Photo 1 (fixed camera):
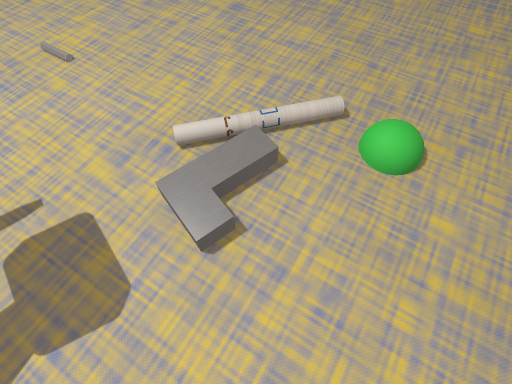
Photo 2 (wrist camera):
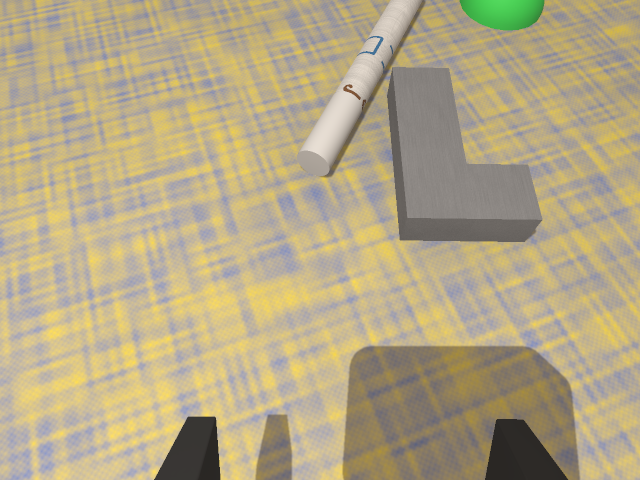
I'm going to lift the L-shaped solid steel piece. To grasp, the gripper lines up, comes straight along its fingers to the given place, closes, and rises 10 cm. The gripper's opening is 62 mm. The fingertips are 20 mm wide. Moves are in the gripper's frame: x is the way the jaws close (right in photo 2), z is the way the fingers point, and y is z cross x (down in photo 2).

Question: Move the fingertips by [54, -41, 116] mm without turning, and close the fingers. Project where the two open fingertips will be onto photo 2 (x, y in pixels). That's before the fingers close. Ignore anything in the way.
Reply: [392, 167] and [537, 170]

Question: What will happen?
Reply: It's held firmly, and lifts cleanly.
